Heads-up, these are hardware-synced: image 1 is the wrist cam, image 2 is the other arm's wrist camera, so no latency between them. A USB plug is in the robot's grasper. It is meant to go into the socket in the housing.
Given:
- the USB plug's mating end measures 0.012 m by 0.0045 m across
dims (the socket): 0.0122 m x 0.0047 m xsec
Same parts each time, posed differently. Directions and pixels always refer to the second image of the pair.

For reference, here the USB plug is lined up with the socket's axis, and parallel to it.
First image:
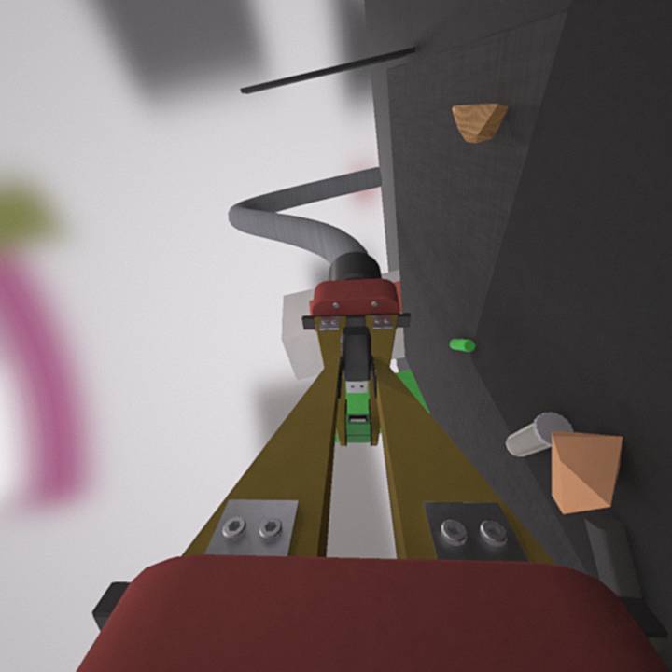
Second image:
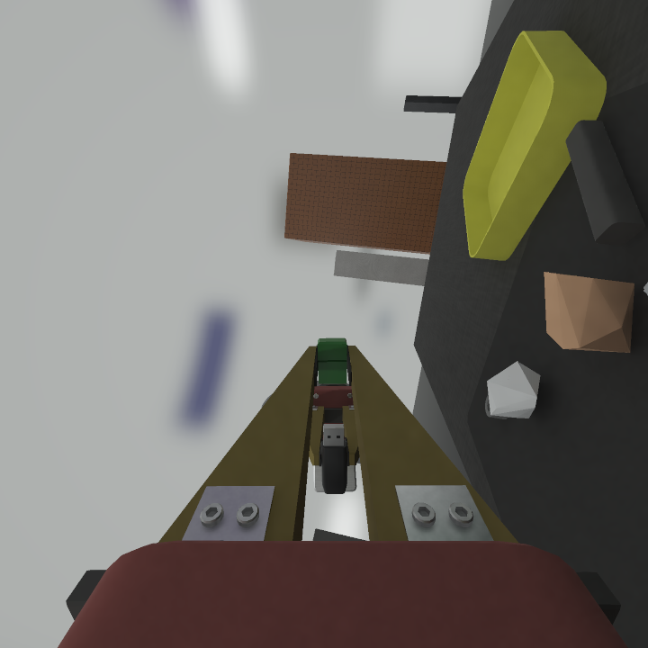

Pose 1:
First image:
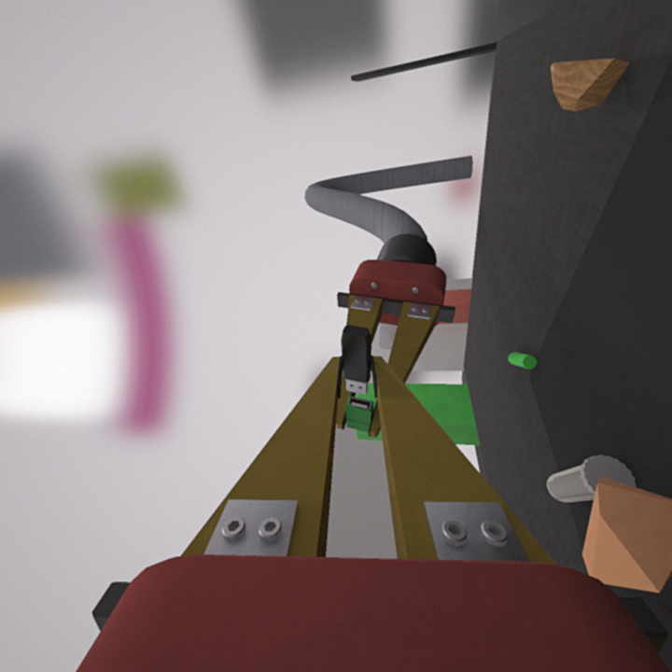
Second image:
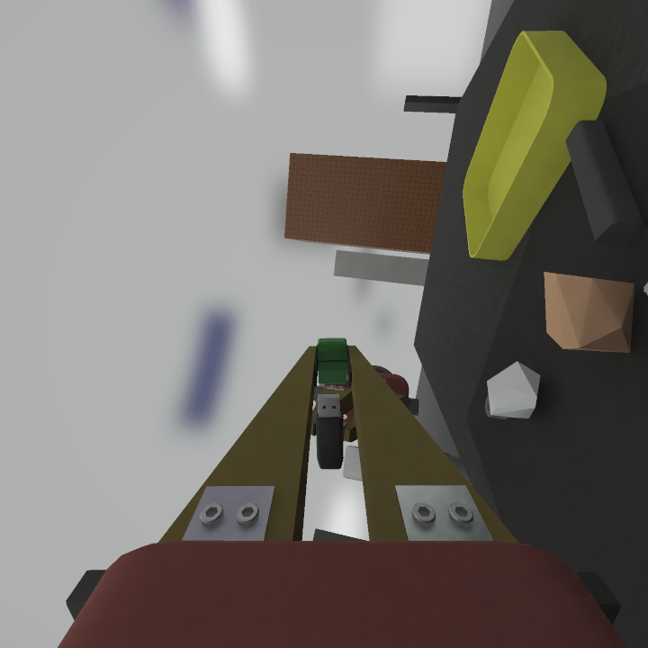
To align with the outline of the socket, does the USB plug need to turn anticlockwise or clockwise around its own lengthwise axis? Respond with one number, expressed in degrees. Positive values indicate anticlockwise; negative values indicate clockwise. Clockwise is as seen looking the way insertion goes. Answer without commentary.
0
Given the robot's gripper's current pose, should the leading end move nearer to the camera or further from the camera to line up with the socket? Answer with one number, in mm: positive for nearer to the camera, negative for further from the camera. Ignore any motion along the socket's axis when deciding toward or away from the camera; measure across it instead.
-3.4
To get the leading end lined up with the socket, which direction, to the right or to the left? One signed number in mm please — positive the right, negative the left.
2.3
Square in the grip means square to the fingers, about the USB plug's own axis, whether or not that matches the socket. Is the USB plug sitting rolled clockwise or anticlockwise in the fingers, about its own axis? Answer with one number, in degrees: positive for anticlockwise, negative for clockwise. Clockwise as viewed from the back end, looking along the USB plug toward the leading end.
-17
